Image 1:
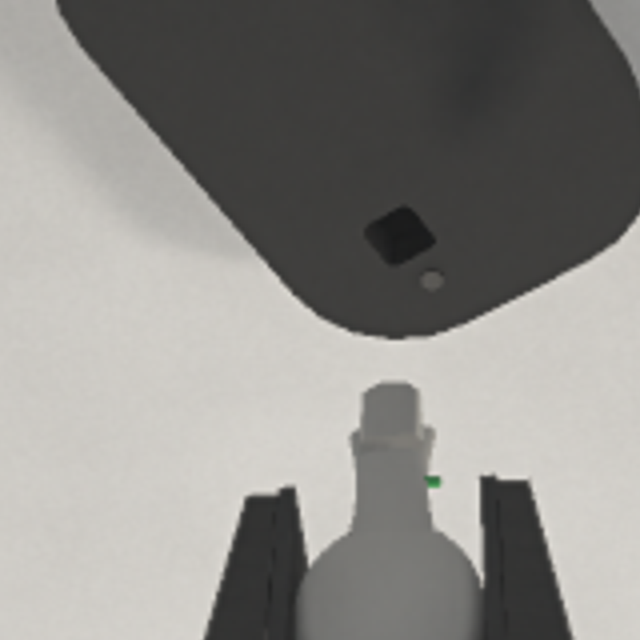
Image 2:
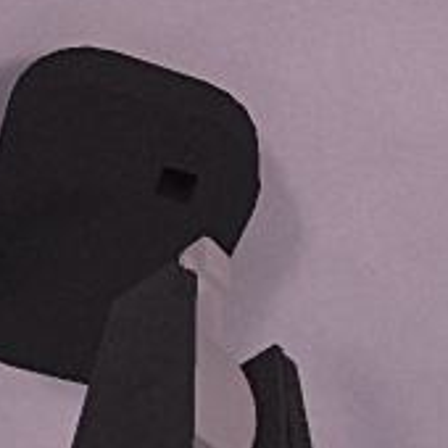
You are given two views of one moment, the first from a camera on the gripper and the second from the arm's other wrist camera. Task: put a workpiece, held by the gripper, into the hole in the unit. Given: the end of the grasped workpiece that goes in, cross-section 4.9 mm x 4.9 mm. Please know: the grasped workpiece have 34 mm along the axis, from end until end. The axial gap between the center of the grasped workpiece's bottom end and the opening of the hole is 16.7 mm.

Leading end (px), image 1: [393, 395]
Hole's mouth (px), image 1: [399, 236]
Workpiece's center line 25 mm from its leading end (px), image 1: [390, 610]
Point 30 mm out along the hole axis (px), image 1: [396, 456]
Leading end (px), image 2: [204, 247]
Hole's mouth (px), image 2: [176, 185]
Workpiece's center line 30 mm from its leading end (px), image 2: [202, 423]
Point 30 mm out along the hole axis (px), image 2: [170, 334]
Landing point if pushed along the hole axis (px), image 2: [205, 170]
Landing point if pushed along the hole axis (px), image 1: [395, 280]

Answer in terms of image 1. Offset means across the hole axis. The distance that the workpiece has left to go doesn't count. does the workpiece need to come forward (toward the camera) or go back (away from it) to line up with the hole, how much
forward, 4.8 mm

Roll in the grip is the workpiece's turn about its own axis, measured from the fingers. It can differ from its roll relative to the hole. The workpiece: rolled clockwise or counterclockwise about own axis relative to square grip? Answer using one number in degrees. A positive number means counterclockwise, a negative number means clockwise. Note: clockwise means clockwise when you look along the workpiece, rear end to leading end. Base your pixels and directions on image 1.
0

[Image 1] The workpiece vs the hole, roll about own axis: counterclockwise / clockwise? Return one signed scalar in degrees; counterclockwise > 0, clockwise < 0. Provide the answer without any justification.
-29

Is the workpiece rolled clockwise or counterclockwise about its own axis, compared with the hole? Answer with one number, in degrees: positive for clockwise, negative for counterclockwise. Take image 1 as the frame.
29

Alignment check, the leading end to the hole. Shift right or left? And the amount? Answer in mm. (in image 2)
Left, 4.0 mm

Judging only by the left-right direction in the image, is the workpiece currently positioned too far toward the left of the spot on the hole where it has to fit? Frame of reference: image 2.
No

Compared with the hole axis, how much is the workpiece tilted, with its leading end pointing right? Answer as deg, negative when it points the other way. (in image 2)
0
